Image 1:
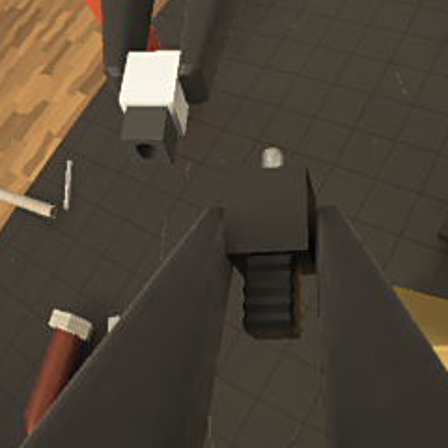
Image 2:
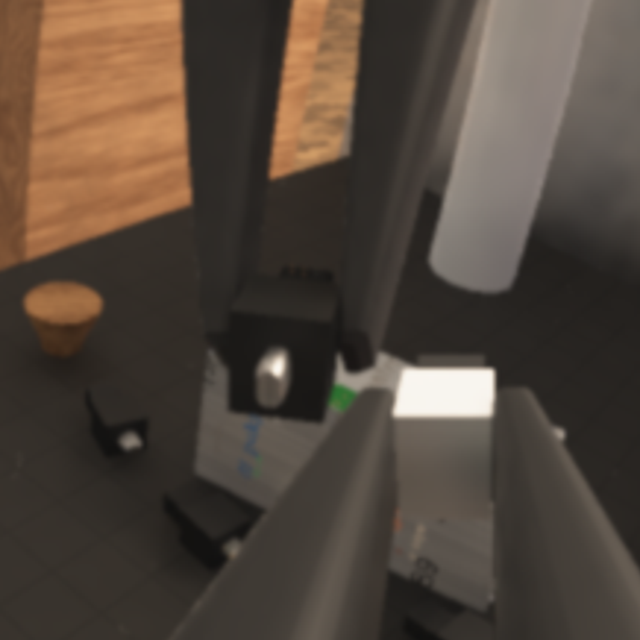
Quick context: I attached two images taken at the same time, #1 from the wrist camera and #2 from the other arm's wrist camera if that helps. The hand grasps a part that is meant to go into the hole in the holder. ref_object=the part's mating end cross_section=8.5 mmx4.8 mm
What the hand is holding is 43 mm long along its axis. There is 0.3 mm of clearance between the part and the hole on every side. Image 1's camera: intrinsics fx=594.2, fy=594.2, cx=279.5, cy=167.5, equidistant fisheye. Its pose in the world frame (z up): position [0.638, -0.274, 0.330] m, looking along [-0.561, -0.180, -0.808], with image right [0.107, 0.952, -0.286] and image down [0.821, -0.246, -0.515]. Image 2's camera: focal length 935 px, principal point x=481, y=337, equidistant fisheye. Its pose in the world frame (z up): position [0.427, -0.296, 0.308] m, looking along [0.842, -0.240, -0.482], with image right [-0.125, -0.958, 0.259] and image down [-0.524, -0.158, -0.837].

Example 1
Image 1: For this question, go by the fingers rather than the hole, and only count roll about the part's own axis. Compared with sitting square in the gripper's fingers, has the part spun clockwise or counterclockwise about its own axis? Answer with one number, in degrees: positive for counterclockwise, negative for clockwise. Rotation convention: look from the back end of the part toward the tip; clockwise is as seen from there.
8

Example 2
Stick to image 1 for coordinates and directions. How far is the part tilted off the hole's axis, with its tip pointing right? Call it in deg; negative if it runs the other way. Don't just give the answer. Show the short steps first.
Tip at x=273, y=154
30 mm back along its center line: x=273, y=276
If it were straight, that would be at x=268, y=277
The difference has a component of 5.0 px right
At about 4.53 px/mm, that's 5.0 / 4.53 = 1.1 mm
Its back end leans asin(1.1 / 30) = 2° that way, so its tip points left
Answer: -2

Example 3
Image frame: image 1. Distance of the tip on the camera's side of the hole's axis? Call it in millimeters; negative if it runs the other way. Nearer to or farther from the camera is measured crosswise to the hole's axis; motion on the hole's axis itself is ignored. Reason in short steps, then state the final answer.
Image 1: tip at x=273, y=154, hole at x=148, y=151
Image 2: tip at x=268, y=389, hole at x=452, y=393
Let g be the gap along the axis, d the offset away from image 1's camera, and s the offset to the right in image 1
s ≈ 30.3 mm
In image 1 it looks -3.7 mm out along the axis: 0.9 g + 0.42 d - 0.05 s = -3.7
In image 2 it looks -2.8 mm out along the axis: 0.44 g - 0.86 d - 0.26 s = -2.8
Solving: g = 0.3 mm, d = -5.8 mm
Answer: 5.8

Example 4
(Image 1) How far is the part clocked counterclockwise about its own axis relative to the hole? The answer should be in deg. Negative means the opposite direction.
8
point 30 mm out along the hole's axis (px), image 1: x=132, y=270
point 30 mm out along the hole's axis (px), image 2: x=460, y=325
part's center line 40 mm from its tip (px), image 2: x=305, y=303
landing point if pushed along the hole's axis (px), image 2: x=267, y=389
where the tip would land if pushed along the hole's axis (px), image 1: x=273, y=153

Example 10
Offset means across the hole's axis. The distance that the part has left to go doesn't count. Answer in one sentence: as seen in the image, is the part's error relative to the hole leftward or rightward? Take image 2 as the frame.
Its error is leftward.

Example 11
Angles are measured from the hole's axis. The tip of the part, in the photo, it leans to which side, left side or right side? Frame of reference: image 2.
right

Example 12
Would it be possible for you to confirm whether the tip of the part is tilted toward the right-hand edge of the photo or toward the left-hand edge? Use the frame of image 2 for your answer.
It is tilted toward the right-hand edge.
